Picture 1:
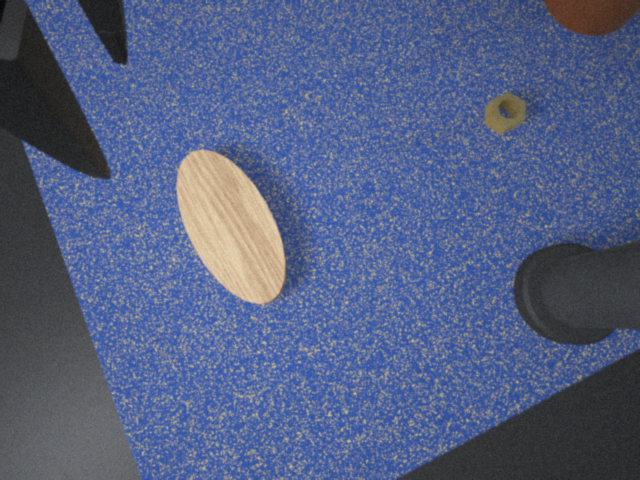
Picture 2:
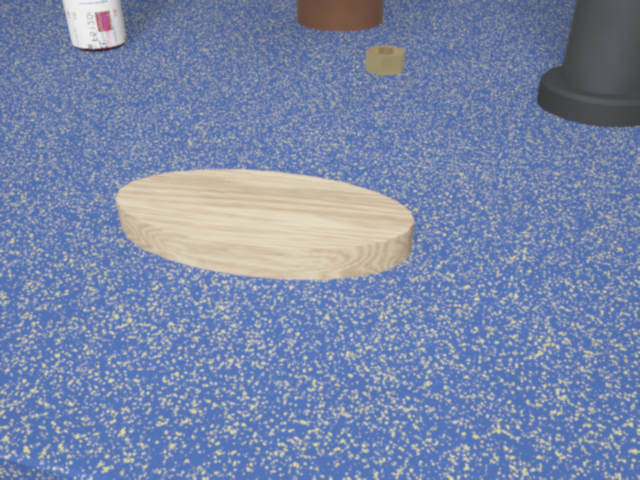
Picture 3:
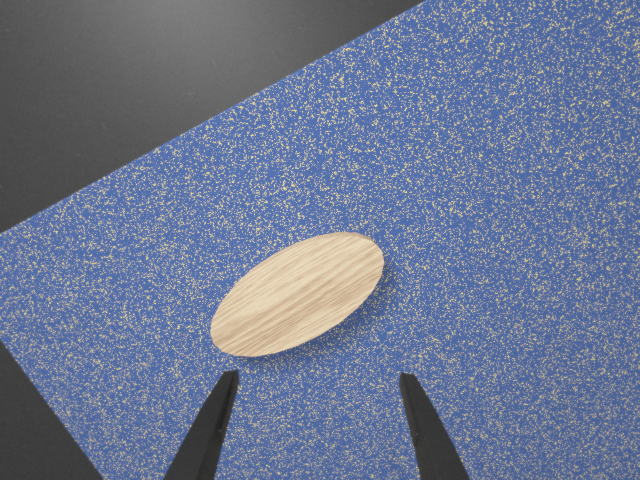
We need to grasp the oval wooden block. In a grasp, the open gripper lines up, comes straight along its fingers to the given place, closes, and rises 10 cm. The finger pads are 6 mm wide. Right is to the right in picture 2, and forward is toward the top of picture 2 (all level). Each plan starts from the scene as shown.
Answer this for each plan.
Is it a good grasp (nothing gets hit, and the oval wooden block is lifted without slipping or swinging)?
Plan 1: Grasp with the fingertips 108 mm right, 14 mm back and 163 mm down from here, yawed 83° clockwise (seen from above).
No.
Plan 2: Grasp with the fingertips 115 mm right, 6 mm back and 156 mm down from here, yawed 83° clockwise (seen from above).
No.
